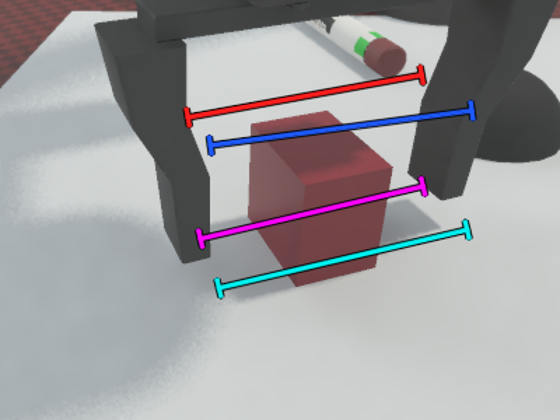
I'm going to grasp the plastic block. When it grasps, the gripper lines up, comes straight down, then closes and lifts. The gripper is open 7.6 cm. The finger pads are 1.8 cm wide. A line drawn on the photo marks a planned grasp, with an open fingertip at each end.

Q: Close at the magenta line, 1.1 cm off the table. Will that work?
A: Yes.
